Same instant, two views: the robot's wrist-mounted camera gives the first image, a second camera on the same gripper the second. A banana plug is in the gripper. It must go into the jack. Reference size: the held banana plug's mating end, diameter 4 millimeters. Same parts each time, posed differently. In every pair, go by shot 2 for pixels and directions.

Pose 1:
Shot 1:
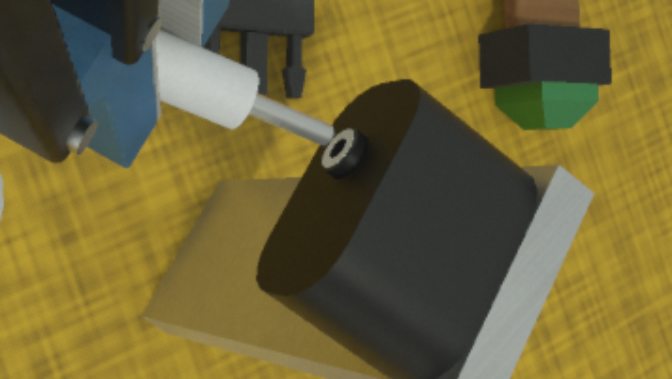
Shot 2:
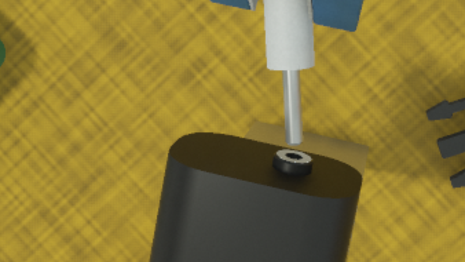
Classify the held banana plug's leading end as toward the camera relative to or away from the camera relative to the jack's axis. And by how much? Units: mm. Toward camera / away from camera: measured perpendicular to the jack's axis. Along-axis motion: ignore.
toward, 2.7 mm
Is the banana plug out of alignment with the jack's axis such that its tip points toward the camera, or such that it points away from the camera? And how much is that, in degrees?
toward, 2 degrees
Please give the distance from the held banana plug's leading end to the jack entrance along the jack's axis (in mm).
3.8 mm

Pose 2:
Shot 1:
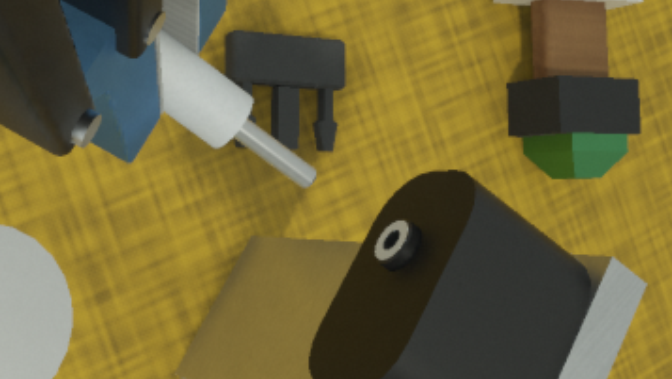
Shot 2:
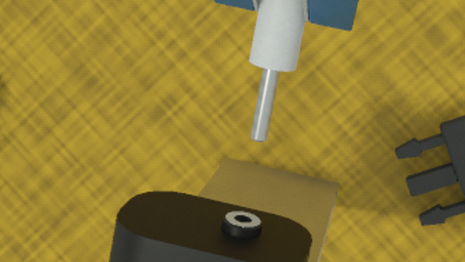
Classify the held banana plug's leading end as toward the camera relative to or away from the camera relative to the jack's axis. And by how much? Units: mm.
0.0 mm
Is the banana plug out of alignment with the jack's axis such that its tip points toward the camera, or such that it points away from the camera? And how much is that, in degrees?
0 degrees
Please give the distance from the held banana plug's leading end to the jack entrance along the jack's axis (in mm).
19.4 mm

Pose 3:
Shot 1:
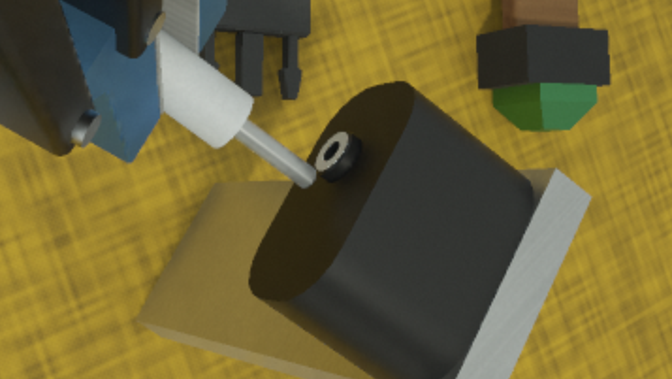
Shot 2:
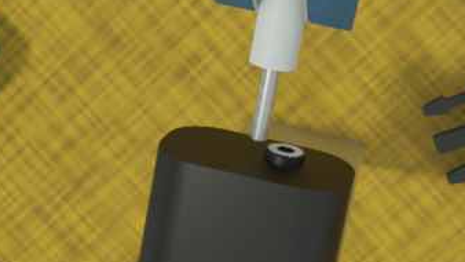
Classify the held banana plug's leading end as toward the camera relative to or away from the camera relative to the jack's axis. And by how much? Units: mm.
away, 0.5 mm
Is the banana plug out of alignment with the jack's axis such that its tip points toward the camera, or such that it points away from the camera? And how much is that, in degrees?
0 degrees
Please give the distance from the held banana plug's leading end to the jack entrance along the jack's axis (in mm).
0.9 mm

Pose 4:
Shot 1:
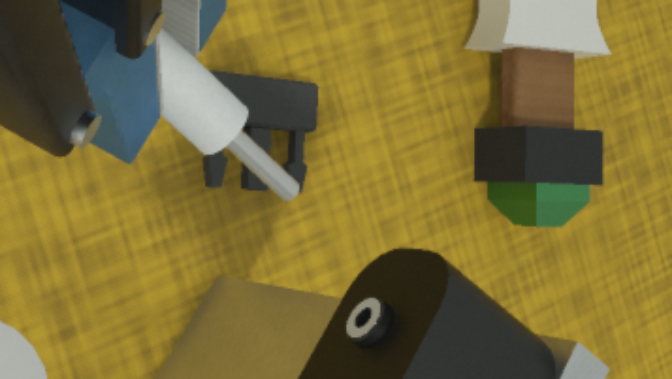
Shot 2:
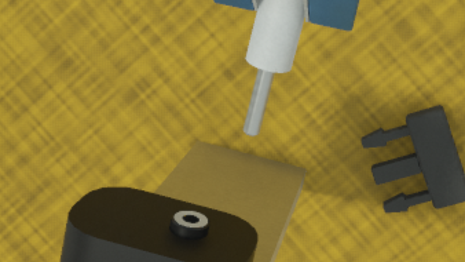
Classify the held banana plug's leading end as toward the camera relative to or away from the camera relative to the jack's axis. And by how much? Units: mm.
toward, 1.7 mm
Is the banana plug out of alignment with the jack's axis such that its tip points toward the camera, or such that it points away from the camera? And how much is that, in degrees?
away, 4 degrees
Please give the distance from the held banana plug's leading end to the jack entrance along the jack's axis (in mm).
24.9 mm
